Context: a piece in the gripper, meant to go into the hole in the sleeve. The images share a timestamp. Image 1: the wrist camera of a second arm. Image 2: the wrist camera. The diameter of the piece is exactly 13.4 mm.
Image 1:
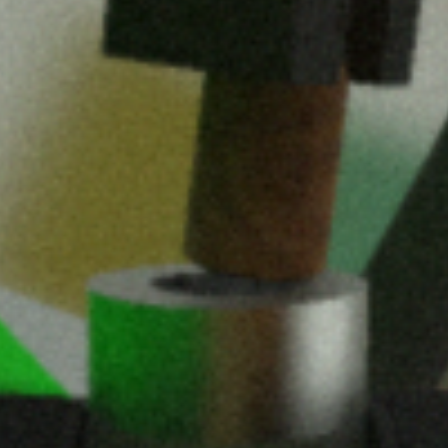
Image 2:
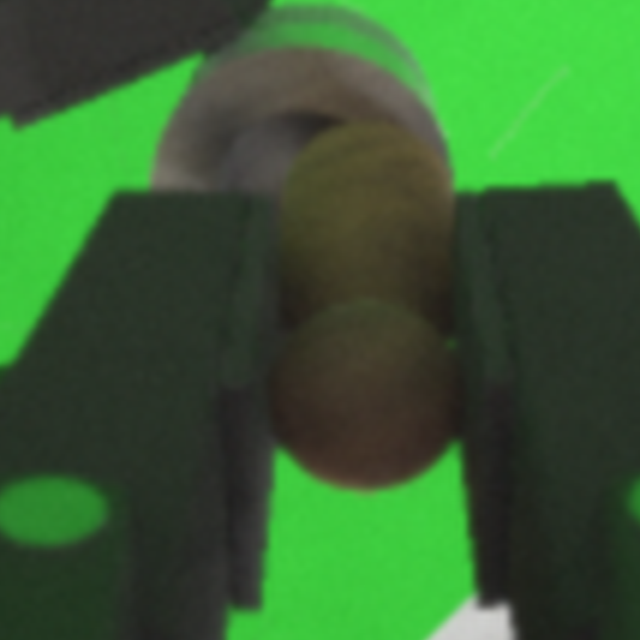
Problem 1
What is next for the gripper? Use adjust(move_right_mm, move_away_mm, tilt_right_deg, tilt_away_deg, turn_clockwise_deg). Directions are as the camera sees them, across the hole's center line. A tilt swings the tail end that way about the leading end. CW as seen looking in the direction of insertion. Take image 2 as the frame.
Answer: adjust(-5.3, -0.1, 1, -8, 0)
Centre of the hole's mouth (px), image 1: [226, 283]
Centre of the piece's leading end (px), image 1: [253, 264]
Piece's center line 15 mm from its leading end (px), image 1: [273, 104]
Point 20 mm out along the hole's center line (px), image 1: [227, 57]
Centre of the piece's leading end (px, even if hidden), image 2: [367, 194]
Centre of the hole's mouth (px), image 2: [302, 189]
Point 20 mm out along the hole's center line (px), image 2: [294, 270]
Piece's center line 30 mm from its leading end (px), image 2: [366, 394]
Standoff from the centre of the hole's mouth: 1 mm
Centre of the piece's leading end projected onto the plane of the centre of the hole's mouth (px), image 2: [367, 191]
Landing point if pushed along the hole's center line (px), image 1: [253, 274]
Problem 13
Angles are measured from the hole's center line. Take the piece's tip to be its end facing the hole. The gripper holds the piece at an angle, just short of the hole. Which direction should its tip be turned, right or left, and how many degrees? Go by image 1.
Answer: Right, 7 degrees
